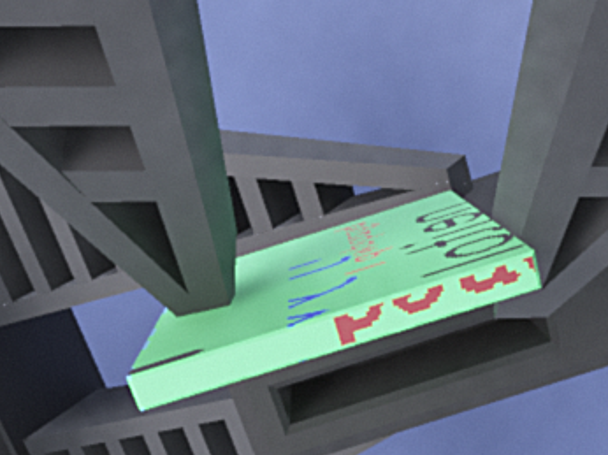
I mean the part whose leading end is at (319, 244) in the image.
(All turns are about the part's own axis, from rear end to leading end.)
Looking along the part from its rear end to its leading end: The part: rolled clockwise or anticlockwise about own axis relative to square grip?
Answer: Anticlockwise
